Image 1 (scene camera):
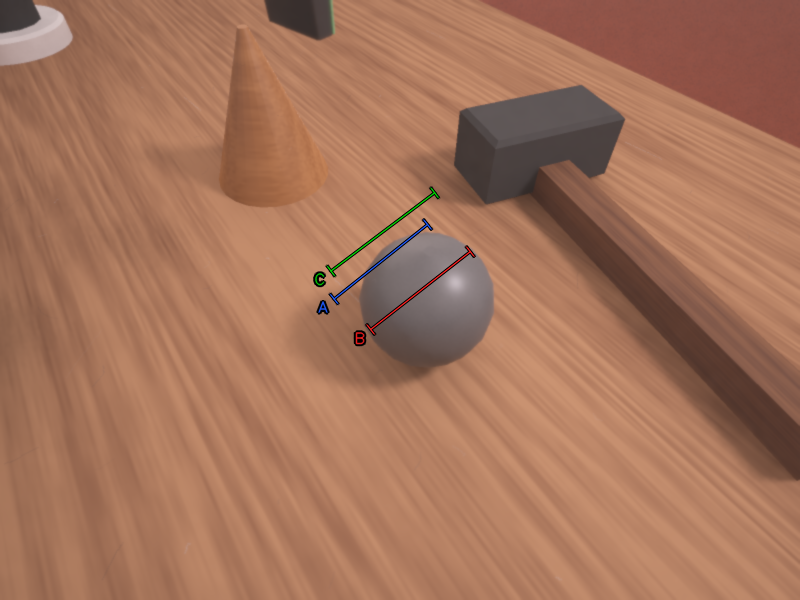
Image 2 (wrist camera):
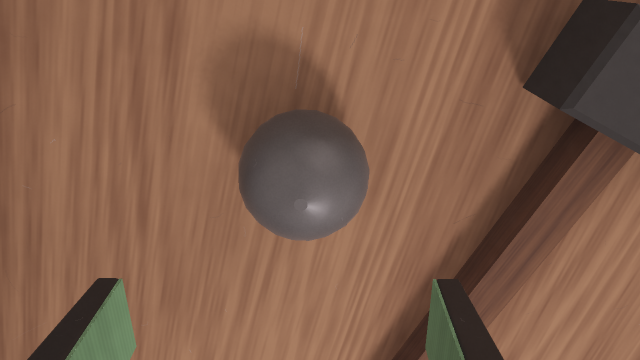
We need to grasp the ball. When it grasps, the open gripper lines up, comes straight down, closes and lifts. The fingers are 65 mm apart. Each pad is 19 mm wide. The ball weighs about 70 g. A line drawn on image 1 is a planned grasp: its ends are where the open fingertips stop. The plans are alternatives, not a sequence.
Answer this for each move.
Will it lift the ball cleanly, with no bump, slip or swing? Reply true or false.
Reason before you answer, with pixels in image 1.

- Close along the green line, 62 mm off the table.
Open fingertips: (330, 270) and (434, 192)
Way in: clear.
Between the pads: nothing. They close 4 mm short of it.
Answer: false

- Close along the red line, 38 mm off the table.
Open fingertips: (370, 329) and (470, 251)
Way in: clear.
The fingers overlap it by 23 mm from their tips.
Width at the pads: 57 mm
Once gripped, the pads press on it about 10° from head-on.
Weight: about 70 g
Center of mass: (426, 299), 1 mm horizontally from the middle of where it's gripped
The pads can hold that.
Answer: true
